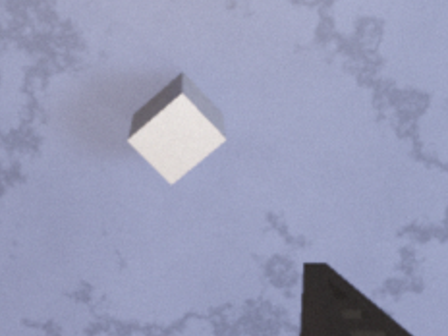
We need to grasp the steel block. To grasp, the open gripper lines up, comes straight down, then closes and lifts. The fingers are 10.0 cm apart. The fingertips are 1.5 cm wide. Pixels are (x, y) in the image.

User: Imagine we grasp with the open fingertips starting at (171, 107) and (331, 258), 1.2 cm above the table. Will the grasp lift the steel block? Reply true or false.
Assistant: false
